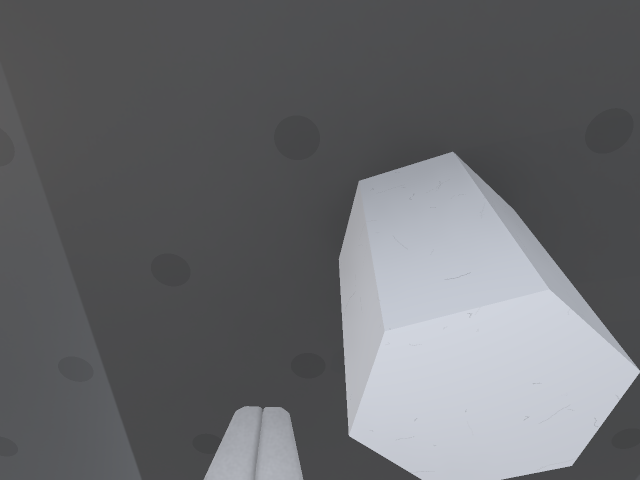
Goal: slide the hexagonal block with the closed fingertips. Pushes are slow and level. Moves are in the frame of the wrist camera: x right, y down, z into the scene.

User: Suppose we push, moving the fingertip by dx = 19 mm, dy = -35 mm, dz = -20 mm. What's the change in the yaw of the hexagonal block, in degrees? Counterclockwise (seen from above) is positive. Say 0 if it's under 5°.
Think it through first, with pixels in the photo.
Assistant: The push goes from [263, 414] to [353, 263].
In the photo, it goes mostly up.
The center of mass is at [447, 300]. Projected to the push's height, it's at [437, 272].
The push's line passes left of the center of mass.
Pushing up, left of the center of mass, turns it clockwise.
Answer: -19
